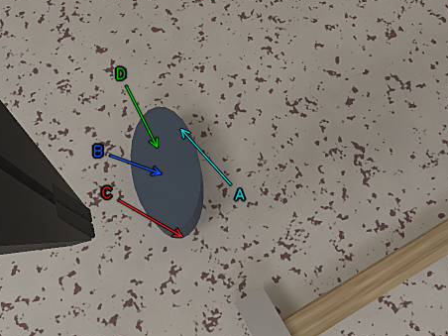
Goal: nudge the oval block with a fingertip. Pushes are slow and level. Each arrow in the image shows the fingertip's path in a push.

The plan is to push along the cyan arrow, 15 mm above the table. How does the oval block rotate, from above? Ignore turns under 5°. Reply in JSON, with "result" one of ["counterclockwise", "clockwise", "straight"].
{"result": "counterclockwise"}
